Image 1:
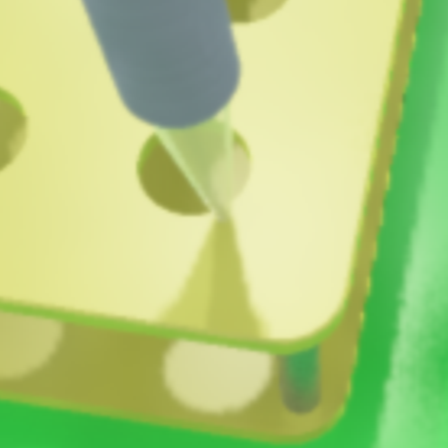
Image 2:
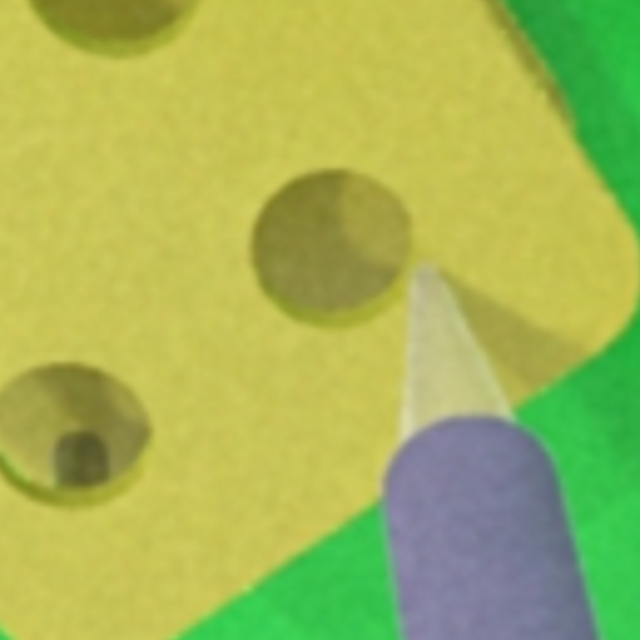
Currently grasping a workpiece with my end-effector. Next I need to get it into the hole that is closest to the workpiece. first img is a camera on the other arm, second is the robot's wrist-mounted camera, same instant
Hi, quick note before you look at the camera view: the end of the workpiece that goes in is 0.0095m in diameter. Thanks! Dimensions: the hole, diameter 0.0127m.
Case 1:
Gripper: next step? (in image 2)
Swing the workpiece's rear end 3° right and 3° towards the camera, pivoting on its tip. Move the workpiece 6.1 mm left and 3.6 mm towards the camera. Then slide it straight in.
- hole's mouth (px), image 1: (194,165)
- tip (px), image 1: (223,214)
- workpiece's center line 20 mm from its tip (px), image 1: (195,127)
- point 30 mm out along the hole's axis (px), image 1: (168,17)
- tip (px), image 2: (426,274)
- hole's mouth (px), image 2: (334,251)
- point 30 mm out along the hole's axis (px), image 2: (383,440)
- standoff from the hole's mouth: 0.2 mm
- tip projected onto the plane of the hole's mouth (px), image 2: (425,273)
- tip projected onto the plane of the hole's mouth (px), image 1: (223,215)
